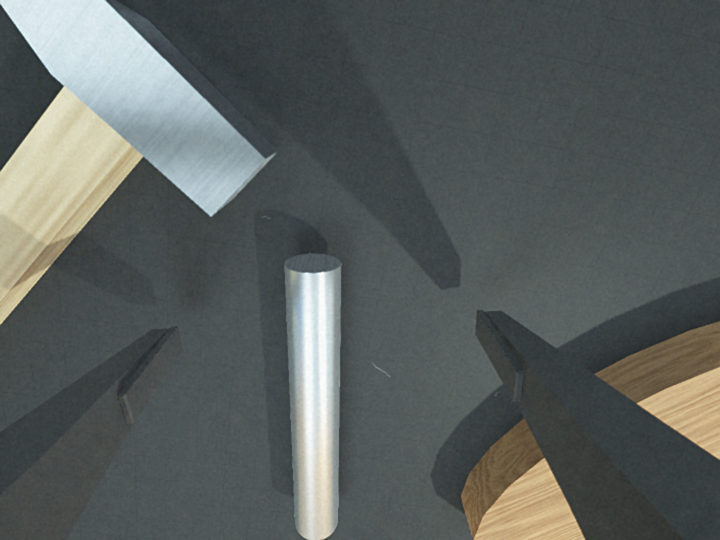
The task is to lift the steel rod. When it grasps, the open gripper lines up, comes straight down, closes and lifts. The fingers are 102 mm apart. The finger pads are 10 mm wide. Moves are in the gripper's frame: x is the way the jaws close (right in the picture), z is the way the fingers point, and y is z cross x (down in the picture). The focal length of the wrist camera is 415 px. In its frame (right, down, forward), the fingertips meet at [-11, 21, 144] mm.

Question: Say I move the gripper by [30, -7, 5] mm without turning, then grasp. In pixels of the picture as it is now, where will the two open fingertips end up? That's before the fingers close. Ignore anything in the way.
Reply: [267, 309] and [555, 294]

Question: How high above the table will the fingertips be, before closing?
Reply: 8 mm

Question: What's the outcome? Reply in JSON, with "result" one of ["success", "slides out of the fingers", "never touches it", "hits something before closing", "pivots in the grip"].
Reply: {"result": "pivots in the grip"}

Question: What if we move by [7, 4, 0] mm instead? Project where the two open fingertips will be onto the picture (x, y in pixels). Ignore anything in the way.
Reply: [204, 345] and [495, 329]
